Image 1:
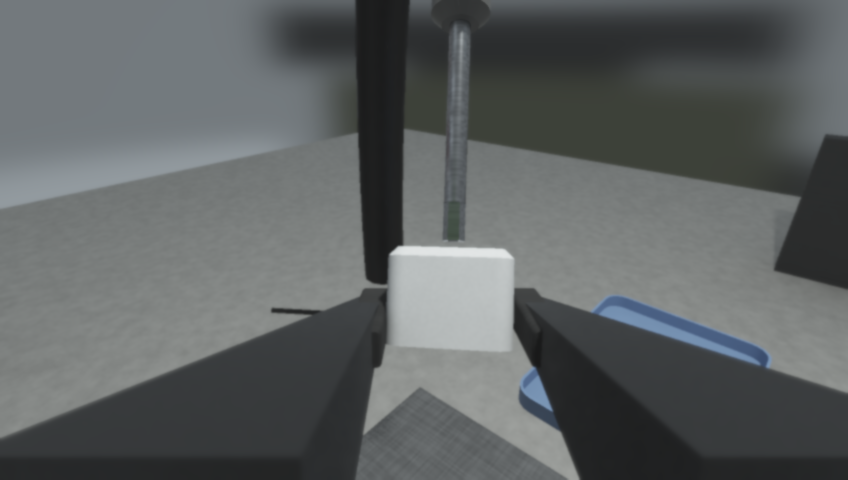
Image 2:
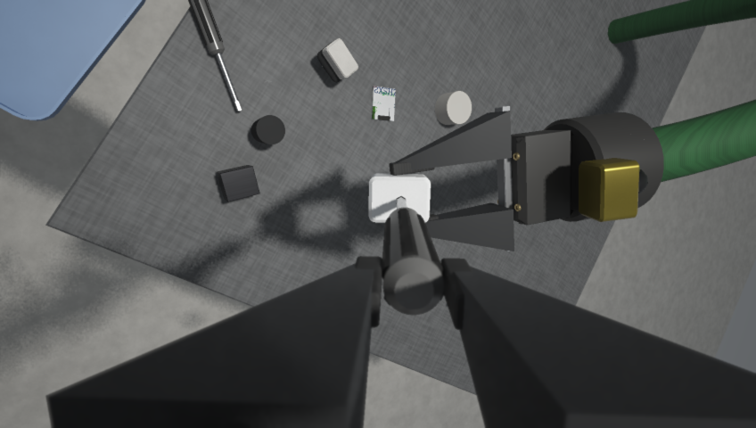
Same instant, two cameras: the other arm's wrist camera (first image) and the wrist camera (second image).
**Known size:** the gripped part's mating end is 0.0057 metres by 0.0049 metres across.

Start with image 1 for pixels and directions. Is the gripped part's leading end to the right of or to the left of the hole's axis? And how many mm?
0 mm
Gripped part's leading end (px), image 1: (453, 242)
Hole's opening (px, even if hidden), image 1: (453, 252)
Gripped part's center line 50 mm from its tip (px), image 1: (459, 55)
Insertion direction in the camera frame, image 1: [-0.04, 0.99, -0.10]
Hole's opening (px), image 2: (400, 201)
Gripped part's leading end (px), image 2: (401, 201)
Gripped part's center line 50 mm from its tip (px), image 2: (403, 219)
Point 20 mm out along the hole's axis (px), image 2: (401, 207)
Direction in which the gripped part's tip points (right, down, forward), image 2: [0.03, -0.20, 0.98]
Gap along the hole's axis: 3 mm
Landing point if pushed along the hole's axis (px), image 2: (400, 201)
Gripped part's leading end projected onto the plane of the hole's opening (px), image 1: (453, 252)
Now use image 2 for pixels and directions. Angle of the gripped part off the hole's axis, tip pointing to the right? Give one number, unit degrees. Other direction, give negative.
0
